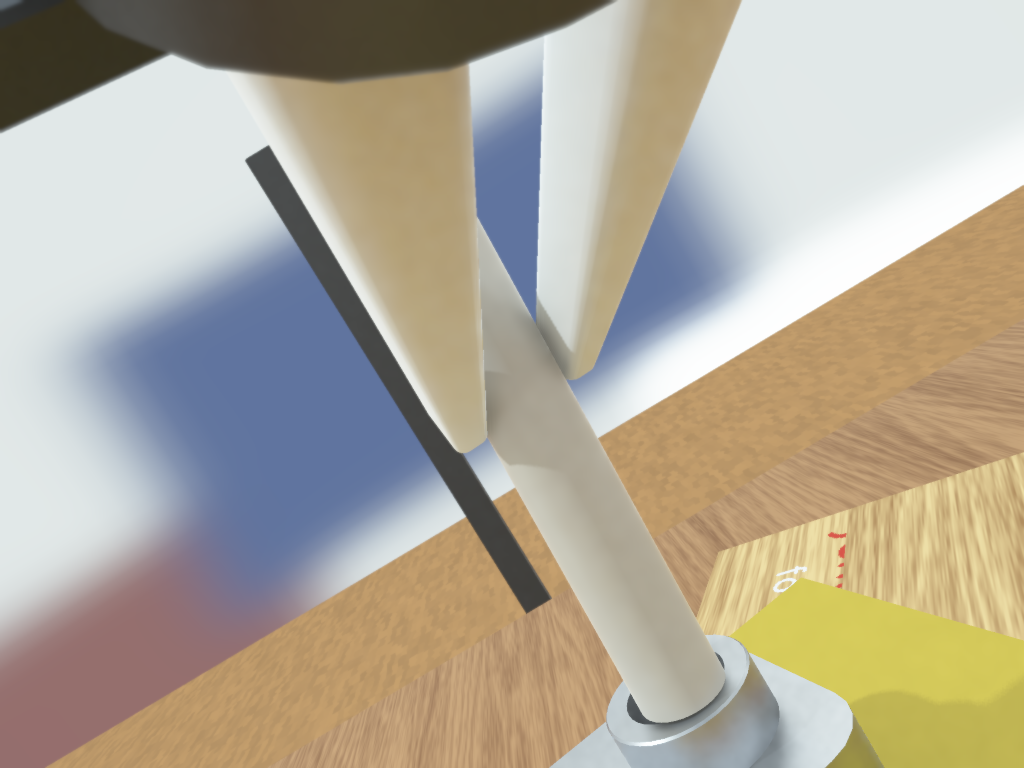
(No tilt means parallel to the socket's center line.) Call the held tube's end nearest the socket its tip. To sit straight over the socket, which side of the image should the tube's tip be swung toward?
Right

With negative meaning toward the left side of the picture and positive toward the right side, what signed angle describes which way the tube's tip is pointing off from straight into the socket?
-2°

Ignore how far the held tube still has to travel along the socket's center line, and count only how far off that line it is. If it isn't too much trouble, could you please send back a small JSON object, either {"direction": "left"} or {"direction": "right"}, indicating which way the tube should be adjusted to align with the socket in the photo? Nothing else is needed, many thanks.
{"direction": "left"}

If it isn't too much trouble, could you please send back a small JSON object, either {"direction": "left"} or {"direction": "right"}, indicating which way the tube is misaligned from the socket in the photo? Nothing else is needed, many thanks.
{"direction": "right"}

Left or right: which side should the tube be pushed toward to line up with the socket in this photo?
left

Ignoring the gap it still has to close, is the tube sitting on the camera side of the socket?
Yes

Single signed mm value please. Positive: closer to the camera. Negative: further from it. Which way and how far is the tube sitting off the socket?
3.8

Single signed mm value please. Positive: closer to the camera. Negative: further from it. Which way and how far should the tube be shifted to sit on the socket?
-3.8
